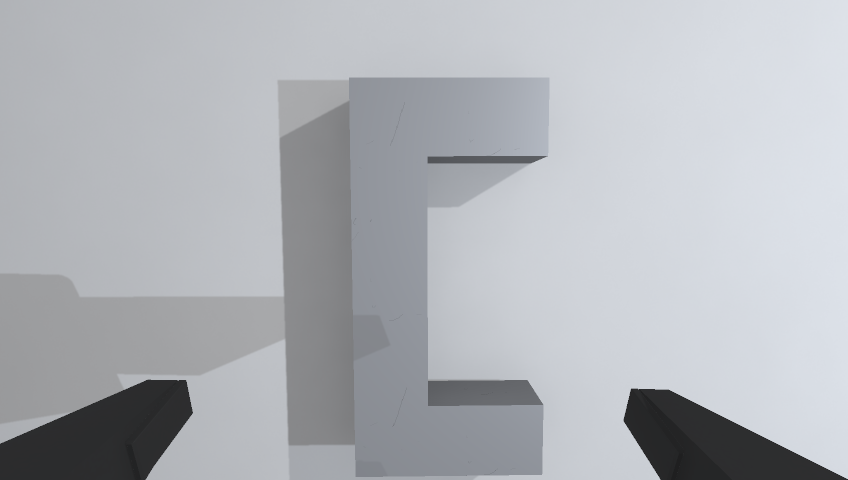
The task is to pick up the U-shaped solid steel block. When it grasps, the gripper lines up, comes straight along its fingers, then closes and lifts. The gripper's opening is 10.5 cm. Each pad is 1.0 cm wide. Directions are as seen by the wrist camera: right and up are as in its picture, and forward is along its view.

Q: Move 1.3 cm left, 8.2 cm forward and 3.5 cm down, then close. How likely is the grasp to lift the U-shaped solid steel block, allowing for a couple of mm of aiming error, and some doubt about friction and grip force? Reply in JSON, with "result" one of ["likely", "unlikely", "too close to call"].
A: {"result": "unlikely"}

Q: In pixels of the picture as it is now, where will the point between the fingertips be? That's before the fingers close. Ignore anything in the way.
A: [387, 404]

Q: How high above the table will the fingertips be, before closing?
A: -0.9 cm

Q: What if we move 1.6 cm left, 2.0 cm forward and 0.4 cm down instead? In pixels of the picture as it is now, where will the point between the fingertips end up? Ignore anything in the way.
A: [358, 386]

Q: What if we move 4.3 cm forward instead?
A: [414, 350]

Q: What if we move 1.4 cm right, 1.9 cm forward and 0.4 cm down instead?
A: [461, 388]

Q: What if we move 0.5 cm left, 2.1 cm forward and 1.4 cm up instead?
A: [395, 323]

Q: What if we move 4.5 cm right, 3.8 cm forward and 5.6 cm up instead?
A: [548, 188]

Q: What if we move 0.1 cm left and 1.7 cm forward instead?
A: [410, 376]
